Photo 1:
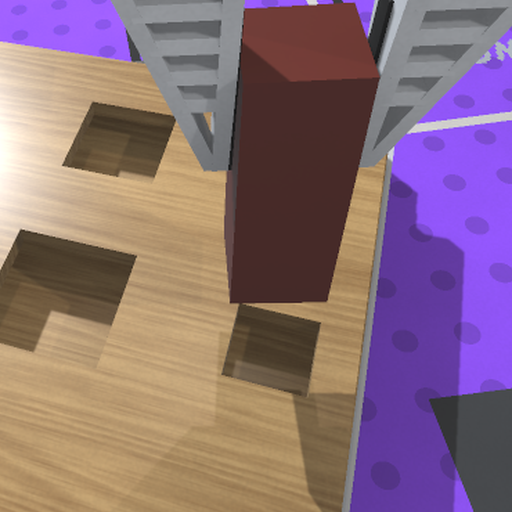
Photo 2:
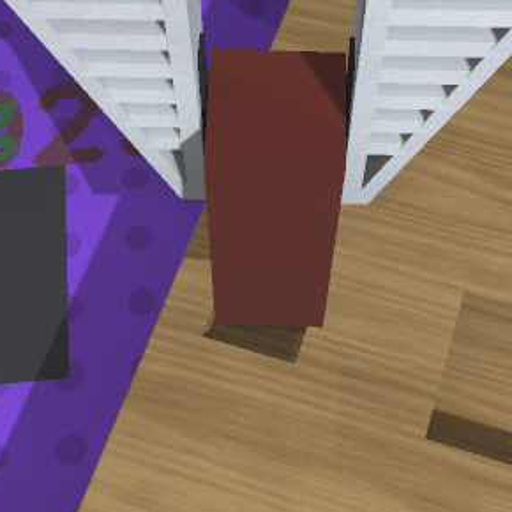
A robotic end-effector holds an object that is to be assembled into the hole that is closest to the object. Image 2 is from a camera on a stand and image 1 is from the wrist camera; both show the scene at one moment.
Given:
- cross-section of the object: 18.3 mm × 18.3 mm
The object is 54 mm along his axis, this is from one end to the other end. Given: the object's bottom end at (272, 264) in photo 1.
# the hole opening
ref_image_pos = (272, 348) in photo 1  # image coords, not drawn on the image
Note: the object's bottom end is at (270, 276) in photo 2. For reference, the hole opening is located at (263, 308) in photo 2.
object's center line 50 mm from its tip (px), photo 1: (299, 61)
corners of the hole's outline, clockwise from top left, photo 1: (239, 303), (321, 322), (308, 397), (221, 374)
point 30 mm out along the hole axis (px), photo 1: (287, 275)
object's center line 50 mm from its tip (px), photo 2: (276, 122)
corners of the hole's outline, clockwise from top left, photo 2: (233, 255), (322, 281), (294, 364), (201, 336)
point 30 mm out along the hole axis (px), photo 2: (262, 229)
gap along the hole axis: 24 mm
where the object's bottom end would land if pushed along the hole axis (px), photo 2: (269, 336)
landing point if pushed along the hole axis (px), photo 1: (262, 324)
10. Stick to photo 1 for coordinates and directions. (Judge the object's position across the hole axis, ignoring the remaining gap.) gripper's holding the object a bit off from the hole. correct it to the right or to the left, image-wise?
to the right
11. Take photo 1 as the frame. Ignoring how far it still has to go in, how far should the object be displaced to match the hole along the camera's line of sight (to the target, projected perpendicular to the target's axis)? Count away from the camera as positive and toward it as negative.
-5 mm
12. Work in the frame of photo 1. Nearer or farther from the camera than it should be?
farther
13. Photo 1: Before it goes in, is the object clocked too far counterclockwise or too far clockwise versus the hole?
counterclockwise
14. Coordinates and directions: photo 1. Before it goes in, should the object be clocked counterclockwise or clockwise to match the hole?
clockwise
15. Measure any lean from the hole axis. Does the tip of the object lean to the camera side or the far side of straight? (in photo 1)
It leans to the camera side, by 4°.
